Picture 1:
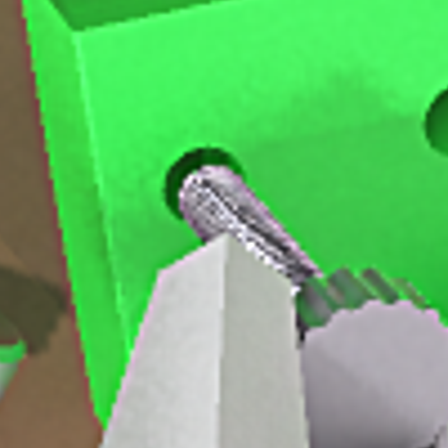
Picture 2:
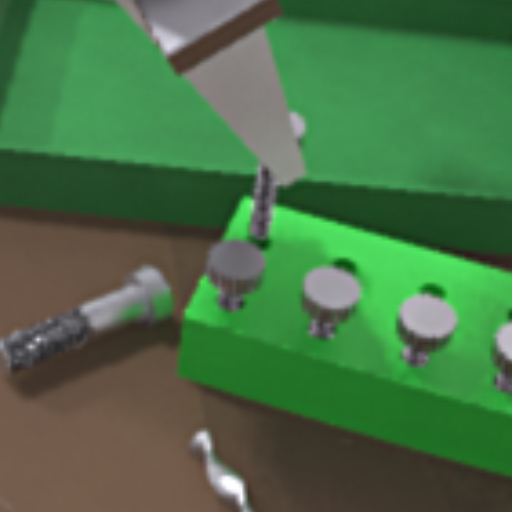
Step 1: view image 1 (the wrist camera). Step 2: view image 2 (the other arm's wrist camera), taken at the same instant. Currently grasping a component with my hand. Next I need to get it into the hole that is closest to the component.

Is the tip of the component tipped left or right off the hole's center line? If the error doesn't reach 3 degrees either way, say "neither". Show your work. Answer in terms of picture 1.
Tip at x=210, y=195
30 mm back along its center line: x=339, y=353
If it were straight, that would be at x=339, y=353
The difference has a component of 0.0 px left
At about 13.39 px/mm, that's 0.0 / 13.39 = 0.0 mm
Its tail end leans asin(0.0 / 30) = 0° that way
Answer: neither
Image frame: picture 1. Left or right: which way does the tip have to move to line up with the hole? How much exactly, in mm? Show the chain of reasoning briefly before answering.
Tip at x=210, y=195, hole at x=203, y=185
Gap along the axis ≈ 3.3 mm
Pushed straight in, it lands at x=199, y=181
Its miss has a component of 4.5 px left
Scale that way ≈ 11.26 px/mm
Offset = 4.5 / 11.26 = 0.4 mm
Answer: right, 0.4 mm
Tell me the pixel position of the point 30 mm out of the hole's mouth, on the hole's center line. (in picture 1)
x=328, y=338
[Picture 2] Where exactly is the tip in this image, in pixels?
x=259, y=231
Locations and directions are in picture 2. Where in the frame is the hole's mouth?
x=258, y=241
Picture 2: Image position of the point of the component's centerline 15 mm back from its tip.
x=266, y=188
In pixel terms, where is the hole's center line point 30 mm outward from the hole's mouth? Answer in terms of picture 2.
x=273, y=154
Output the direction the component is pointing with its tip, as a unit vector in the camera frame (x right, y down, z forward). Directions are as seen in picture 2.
[-0.08, 0.81, 0.58]
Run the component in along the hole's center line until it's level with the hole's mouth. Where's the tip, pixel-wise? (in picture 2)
x=257, y=240
